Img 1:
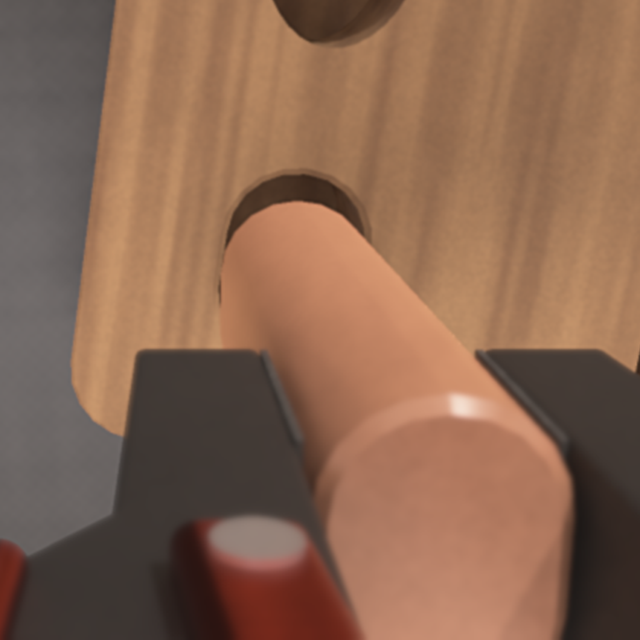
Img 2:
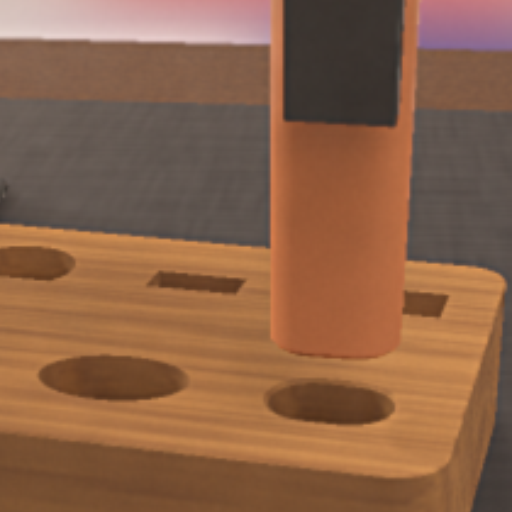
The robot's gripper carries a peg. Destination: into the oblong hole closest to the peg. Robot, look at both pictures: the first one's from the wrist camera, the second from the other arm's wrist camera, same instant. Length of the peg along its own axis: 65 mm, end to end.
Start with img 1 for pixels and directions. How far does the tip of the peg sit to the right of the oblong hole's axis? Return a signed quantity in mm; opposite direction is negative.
-1.4
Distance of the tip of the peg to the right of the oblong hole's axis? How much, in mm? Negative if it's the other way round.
-1.4
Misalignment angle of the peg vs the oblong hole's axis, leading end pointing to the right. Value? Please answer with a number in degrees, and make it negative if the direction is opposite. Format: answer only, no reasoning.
-1
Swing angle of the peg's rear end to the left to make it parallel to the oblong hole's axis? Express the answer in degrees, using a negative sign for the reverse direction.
1
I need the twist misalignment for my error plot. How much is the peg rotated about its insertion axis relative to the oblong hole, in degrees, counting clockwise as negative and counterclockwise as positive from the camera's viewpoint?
7°
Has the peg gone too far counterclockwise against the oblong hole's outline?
Yes
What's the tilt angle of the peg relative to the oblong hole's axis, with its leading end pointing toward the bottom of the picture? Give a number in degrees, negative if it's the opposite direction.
-1
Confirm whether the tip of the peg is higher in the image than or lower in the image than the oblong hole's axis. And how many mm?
0.8 mm lower
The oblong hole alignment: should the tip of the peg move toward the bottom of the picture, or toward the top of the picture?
Up
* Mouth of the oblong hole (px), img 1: (292, 269)
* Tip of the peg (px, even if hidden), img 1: (292, 300)
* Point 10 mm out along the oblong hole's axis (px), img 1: (303, 288)
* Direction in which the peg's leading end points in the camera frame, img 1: [0.00, -0.21, 0.98]
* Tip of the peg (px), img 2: (335, 342)
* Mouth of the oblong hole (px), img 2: (331, 400)
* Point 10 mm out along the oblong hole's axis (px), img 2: (331, 349)
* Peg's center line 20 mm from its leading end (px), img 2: (338, 230)
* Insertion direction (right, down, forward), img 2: [-0.02, 0.84, 0.54]
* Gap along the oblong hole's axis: 12.0 mm
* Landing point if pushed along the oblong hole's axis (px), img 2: (335, 404)
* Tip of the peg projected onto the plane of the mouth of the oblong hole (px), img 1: (280, 275)
